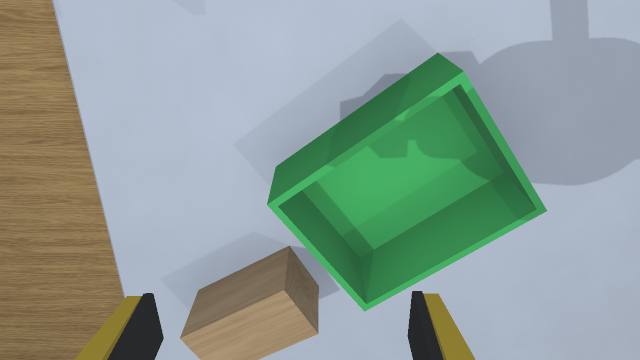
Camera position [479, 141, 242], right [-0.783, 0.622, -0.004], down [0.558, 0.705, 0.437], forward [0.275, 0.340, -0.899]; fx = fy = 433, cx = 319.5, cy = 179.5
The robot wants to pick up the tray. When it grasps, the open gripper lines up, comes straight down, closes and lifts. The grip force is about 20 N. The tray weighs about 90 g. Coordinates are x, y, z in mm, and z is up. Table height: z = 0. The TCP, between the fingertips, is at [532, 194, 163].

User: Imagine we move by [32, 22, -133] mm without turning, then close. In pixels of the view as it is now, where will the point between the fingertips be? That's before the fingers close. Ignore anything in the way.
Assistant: [285, 193]

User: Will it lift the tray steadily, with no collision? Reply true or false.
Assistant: true
